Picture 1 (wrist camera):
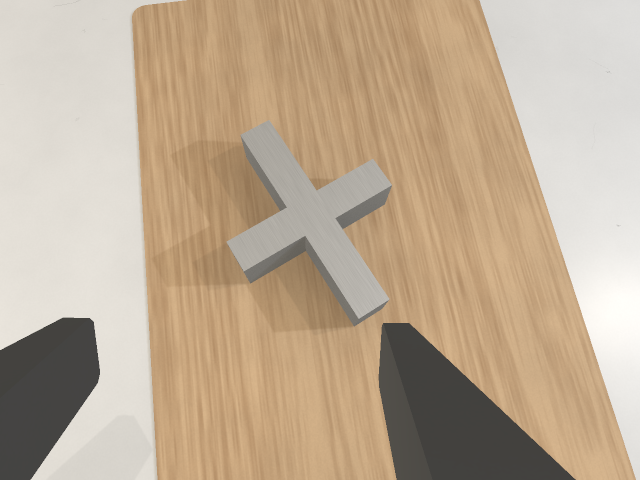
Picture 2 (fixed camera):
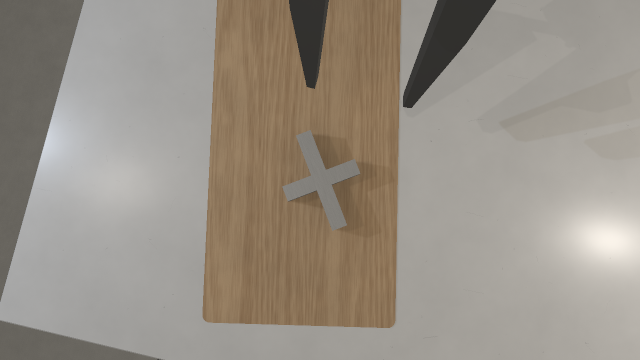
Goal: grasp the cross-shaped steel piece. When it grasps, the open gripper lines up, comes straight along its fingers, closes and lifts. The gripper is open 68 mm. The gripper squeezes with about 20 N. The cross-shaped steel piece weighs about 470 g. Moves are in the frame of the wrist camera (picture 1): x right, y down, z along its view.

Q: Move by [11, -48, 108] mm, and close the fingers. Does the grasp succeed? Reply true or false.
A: false

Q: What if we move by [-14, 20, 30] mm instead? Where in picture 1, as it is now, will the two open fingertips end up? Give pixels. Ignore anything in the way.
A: [94, 391] and [320, 394]

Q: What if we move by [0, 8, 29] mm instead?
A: [140, 352] and [368, 355]

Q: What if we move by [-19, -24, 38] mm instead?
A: [93, 245] and [306, 249]

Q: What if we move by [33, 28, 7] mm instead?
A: [239, 452] and [506, 456]

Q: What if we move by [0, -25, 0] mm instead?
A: [97, 241] and [380, 246]

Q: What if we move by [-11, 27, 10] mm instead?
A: [72, 442] and [332, 446]
